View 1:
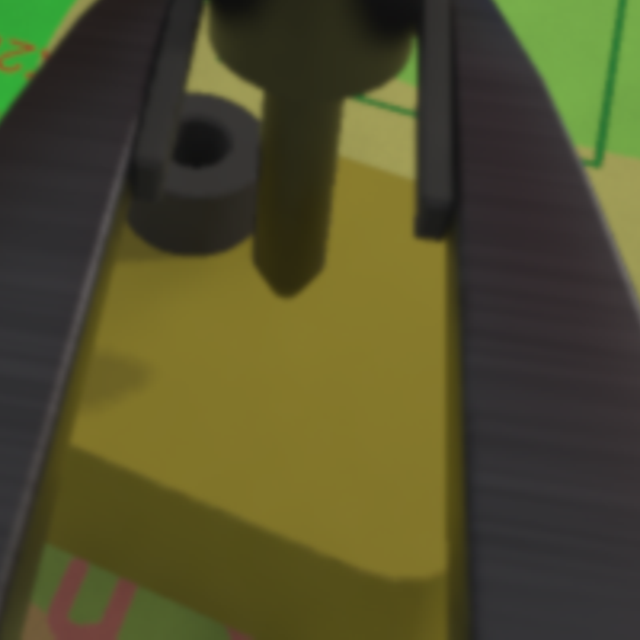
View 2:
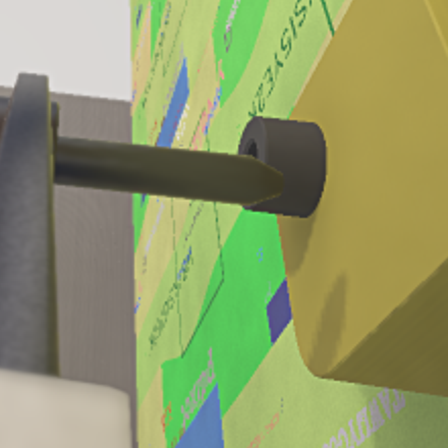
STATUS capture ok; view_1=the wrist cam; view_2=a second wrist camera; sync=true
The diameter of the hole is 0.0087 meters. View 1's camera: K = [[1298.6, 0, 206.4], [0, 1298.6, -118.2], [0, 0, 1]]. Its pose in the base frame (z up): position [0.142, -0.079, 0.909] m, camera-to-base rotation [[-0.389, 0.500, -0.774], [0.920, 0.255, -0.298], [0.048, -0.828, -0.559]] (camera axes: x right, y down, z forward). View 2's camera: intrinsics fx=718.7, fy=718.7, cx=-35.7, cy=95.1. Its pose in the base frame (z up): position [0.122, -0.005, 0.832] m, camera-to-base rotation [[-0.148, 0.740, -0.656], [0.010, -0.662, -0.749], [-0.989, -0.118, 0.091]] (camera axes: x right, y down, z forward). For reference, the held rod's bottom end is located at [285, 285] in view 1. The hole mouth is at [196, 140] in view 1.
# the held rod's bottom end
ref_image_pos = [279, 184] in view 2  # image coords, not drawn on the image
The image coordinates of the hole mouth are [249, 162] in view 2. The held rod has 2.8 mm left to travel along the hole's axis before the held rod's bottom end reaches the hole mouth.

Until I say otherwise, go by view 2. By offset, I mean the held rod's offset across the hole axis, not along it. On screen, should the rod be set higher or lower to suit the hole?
higher

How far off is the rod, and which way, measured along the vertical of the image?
3 mm toward the bottom

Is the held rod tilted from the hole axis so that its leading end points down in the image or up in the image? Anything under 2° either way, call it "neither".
neither

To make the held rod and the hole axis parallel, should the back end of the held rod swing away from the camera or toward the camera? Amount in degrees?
0.5° toward

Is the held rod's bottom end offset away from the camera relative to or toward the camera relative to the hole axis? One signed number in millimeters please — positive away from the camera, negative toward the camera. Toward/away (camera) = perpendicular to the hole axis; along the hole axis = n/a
-27

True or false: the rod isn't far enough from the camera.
True
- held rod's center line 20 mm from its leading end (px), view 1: [297, 159]
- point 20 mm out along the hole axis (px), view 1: [203, 22]
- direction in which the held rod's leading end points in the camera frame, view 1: [-0.03, 0.83, 0.56]
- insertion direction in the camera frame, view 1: [-0.05, 0.83, 0.56]
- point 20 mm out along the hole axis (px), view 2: [148, 150]
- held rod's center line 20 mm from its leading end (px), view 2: [156, 170]
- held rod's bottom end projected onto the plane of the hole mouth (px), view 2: [297, 186]
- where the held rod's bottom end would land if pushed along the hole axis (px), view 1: [283, 301]
